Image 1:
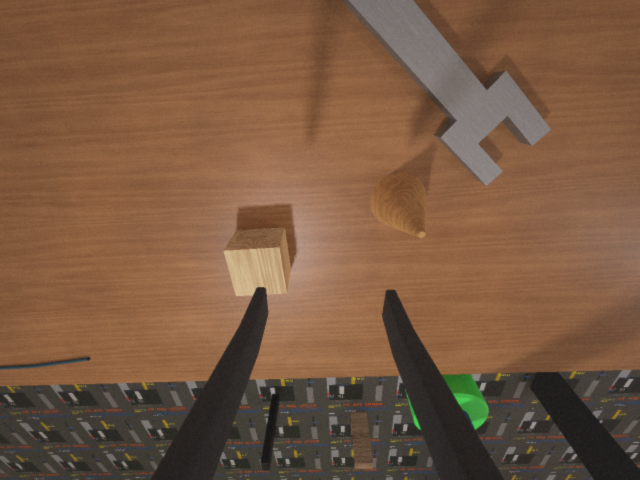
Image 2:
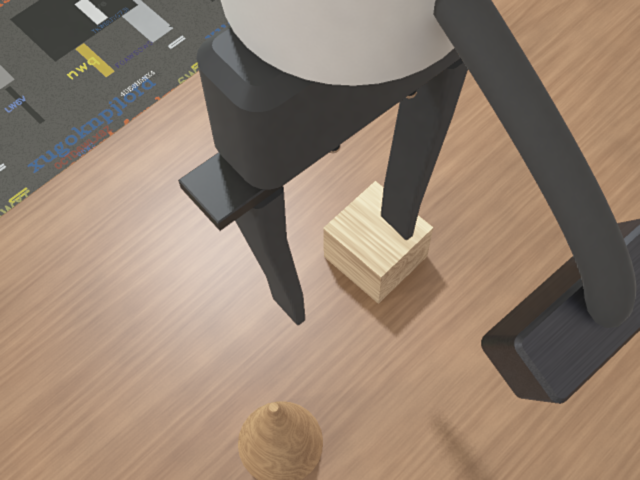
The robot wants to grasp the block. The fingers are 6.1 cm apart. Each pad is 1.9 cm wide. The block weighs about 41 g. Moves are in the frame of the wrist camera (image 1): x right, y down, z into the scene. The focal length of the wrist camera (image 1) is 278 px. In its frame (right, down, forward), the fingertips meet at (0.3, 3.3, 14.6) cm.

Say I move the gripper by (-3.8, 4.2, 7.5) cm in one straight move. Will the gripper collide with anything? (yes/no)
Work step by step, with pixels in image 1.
Path of the gripper's tip: (325, 302) to (275, 333)
Height above the table: 10.6 cm to 6.0 cm
Nothing is in the way.
Answer: no

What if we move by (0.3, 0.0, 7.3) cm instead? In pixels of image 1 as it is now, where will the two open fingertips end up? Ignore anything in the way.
(288, 280) and (366, 282)

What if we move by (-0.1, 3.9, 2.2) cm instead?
(271, 358) and (372, 359)

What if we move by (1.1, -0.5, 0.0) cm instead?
(289, 292) and (405, 294)
